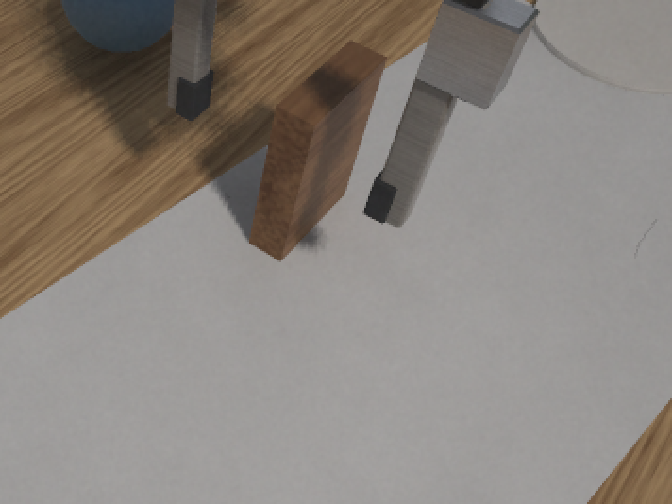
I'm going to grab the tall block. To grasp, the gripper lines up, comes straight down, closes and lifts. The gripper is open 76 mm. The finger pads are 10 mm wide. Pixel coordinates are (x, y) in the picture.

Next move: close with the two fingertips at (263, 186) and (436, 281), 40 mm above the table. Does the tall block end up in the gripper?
No
